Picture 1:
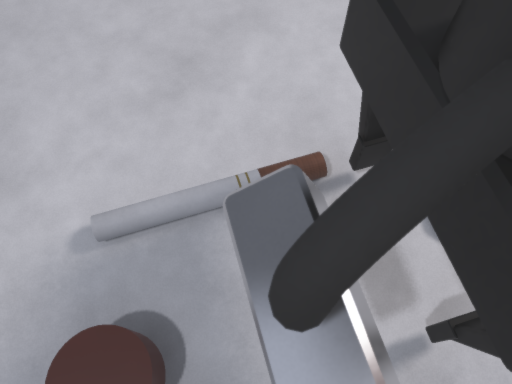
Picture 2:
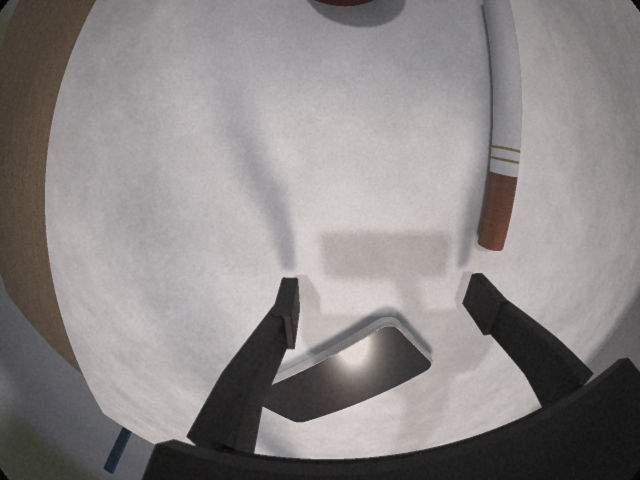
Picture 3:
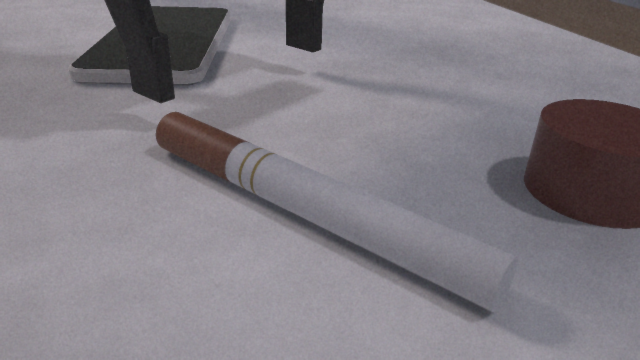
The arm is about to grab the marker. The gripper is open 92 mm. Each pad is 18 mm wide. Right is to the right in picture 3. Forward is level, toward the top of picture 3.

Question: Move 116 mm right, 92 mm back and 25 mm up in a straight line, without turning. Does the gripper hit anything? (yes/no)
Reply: no
